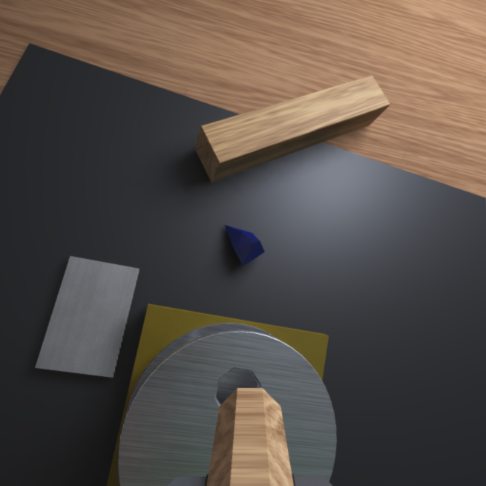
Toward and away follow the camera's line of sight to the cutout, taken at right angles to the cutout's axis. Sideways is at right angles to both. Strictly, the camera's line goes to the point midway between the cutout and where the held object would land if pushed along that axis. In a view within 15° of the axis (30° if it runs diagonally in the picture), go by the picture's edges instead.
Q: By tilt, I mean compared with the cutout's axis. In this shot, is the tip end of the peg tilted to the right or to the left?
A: It's tilted to the right.

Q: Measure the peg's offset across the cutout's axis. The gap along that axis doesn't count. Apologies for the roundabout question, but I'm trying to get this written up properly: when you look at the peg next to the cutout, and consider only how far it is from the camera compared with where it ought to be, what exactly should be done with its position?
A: Move it farther from the camera

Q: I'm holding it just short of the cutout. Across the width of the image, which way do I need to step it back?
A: To the right.
